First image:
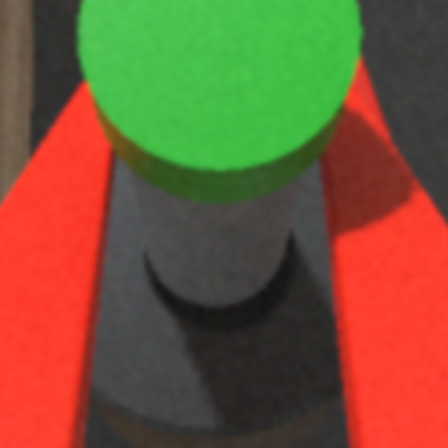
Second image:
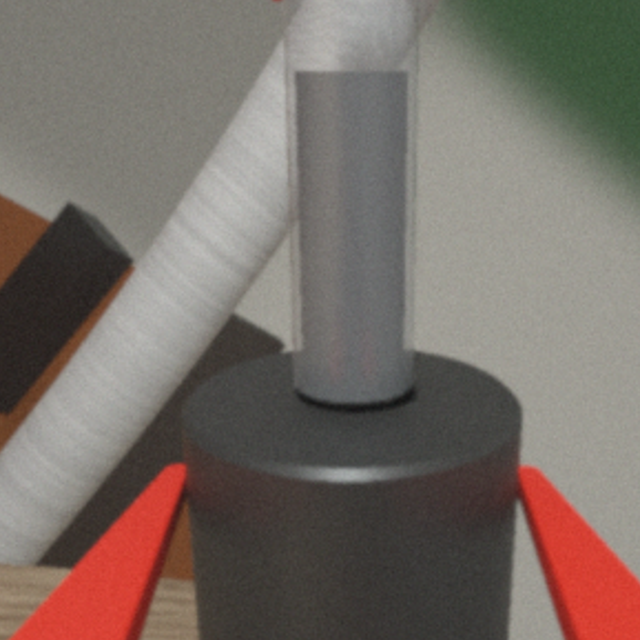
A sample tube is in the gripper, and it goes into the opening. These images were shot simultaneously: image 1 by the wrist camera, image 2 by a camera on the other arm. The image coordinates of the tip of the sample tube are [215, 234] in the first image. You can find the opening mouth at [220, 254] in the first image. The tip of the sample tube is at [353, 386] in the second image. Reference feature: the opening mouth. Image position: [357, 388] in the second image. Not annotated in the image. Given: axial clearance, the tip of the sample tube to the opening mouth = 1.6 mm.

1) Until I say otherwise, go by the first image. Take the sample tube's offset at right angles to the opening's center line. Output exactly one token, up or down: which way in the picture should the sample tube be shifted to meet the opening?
down
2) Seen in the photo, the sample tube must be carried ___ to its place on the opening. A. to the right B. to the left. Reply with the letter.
A
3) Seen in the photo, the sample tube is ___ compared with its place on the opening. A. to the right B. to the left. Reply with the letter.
B
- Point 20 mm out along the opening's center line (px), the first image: [220, 228]
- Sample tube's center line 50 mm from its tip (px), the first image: [217, 158]
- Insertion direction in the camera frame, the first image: [0.00, 0.41, 0.91]
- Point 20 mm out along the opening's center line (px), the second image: [356, 286]
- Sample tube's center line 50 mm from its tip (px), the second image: [351, 108]
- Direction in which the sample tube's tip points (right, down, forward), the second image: [0.01, 0.95, 0.33]
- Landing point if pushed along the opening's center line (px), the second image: [353, 393]
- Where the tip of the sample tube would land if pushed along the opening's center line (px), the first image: [215, 236]
